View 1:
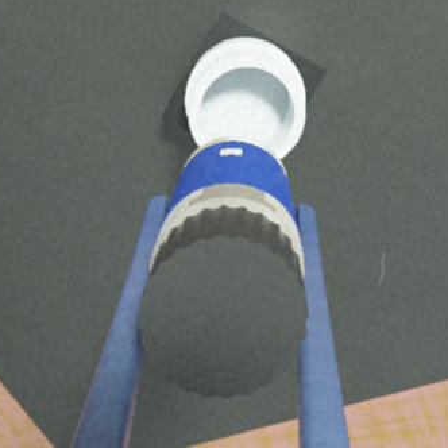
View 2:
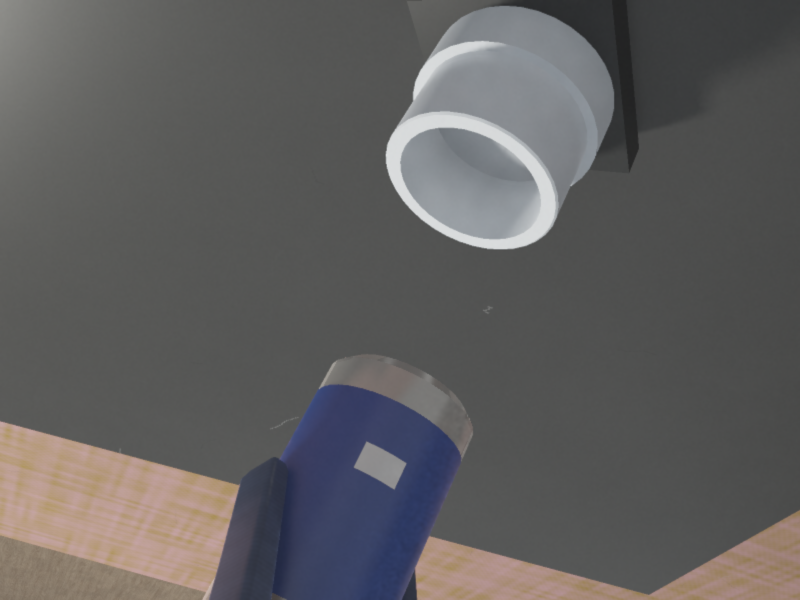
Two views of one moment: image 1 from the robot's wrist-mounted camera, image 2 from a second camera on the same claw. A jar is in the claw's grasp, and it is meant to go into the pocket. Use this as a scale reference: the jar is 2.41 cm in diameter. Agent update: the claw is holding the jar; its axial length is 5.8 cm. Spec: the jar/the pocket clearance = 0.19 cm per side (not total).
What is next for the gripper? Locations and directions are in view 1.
Tilt the jar's back end 2° toward the bottom of the picture, pivoting on its leading end. Move the jar 4.3 mm right and 5.9 mm toward the top of the picture. Then push it straight in.

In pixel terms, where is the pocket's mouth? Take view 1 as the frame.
[247, 113]

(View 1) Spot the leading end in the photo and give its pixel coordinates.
[234, 186]

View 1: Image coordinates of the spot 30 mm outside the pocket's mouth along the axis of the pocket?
[250, 141]

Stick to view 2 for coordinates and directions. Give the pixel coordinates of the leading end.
[405, 392]

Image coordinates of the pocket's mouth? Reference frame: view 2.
[468, 186]

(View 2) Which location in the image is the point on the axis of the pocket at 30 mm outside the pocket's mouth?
[402, 309]

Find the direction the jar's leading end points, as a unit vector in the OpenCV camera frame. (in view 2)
[0.41, -0.78, 0.47]

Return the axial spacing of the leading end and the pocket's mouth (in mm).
44.9 mm

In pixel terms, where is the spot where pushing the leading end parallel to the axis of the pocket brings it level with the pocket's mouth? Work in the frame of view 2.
[505, 193]

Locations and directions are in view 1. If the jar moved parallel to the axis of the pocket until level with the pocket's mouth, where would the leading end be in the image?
[232, 133]

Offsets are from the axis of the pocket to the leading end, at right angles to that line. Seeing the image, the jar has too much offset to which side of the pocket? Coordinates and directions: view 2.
The right
